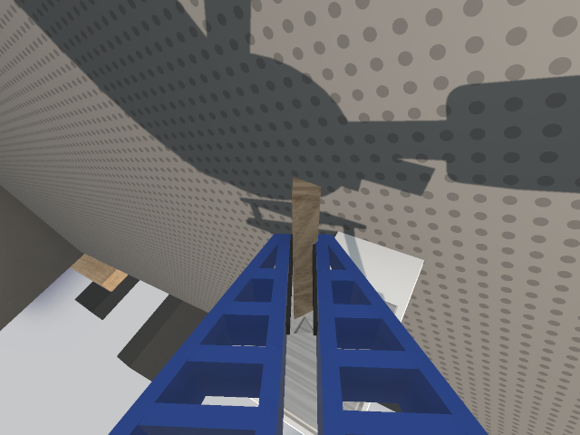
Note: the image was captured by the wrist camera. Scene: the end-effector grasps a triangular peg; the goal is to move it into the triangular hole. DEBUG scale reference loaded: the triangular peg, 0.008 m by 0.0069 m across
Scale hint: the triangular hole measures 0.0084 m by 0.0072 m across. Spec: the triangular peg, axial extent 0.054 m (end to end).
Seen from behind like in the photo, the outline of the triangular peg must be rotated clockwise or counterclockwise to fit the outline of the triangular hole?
clockwise

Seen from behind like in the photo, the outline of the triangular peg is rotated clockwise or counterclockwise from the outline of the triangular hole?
counterclockwise

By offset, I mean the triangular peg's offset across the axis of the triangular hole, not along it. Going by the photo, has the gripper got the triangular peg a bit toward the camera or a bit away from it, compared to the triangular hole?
A bit away from the camera, 1 mm.

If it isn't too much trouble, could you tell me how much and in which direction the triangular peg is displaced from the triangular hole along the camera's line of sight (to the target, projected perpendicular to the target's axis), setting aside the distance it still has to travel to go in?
1 mm away from the camera

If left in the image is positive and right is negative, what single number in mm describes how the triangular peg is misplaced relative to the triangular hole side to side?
-1 mm

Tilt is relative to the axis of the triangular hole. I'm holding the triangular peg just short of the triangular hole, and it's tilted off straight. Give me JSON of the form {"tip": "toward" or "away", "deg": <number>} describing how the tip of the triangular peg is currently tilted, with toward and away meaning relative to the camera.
{"tip": "toward", "deg": 4}

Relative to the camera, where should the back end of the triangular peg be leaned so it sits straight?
Toward the camera

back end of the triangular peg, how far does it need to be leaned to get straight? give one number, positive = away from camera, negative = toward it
-4°

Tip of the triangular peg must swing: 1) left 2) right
2

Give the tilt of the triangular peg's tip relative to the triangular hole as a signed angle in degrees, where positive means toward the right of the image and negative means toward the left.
-10°
